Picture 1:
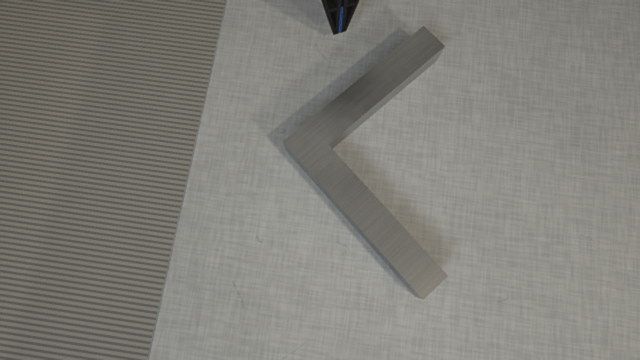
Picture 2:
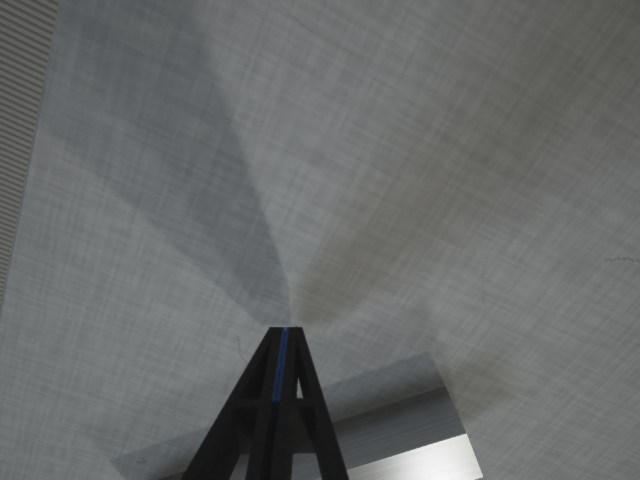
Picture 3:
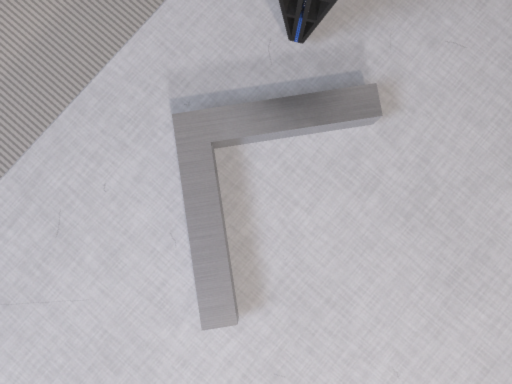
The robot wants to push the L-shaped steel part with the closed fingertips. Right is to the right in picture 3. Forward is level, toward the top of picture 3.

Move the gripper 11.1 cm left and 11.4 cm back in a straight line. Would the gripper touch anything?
Yes.
